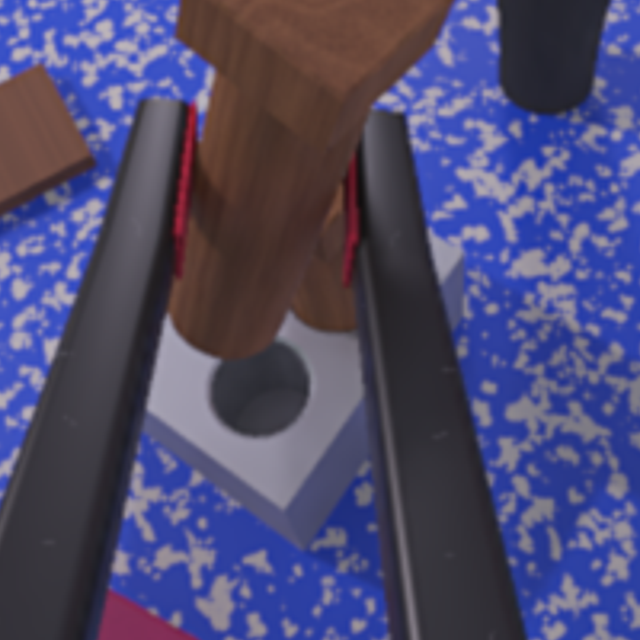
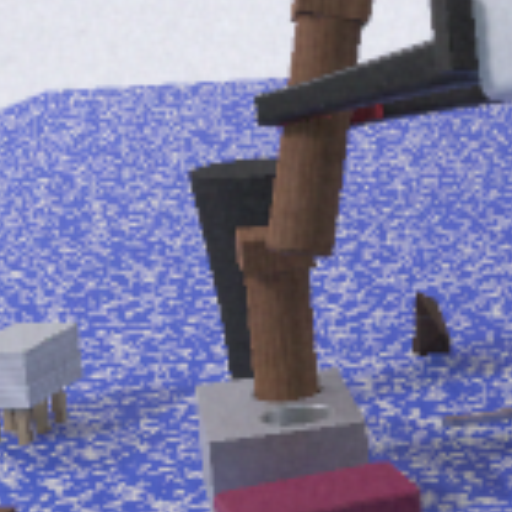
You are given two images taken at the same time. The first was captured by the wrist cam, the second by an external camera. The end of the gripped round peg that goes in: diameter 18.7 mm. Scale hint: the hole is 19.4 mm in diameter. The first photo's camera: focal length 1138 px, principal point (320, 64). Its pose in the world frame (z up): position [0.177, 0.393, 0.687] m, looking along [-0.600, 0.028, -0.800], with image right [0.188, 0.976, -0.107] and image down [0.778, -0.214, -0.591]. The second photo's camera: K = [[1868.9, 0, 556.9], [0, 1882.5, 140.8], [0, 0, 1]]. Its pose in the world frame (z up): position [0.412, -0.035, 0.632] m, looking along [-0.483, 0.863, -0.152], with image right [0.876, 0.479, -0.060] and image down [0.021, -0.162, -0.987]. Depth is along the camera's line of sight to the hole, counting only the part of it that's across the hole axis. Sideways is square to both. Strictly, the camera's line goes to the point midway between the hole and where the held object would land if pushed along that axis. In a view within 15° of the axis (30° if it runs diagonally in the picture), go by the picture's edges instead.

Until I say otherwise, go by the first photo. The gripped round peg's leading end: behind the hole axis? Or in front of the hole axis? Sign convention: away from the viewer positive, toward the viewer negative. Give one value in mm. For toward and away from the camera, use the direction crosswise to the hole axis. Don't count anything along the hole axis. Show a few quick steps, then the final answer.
The first photo: leading end at (225, 305), hole at (260, 385)
The second photo: leading end at (299, 254), hole at (296, 414)
Let g be the gap along the axis, d the offset away from the first photo's camera, and s the offset to the right in the first photo
s ≈ -0.2 mm
In the first photo it looks 13.1 mm out along the axis: 0.38 g + 0.92 d = 13.1
In the second photo it looks 43.7 mm out along the axis: 0.96 g + 0.12 d + 0.25 s = 43.7
Solving: g = 46.2 mm, d = -4.8 mm
=> -4.8
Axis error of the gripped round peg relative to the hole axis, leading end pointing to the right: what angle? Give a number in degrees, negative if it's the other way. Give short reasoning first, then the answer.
Leading end at (225, 305)
50 mm back along its center line: (282, 124)
If it were straight, that would be at (153, 129)
The difference has a component of 120.4 px to the right
At about 8.33 px/mm, that's 120.4 / 8.33 = 14.5 mm
Its back end leans asin(14.5 / 50) = 17° that way, so its leading end points to the left
=> -17
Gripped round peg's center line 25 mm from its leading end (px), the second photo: (310, 165)
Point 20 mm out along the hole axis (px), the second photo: (291, 345)
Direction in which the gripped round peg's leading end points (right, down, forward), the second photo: [-0.12, 0.99, -0.10]
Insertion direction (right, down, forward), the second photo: [0.06, 0.99, 0.15]
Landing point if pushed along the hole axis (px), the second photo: (312, 415)
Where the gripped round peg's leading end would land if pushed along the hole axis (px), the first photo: (268, 409)
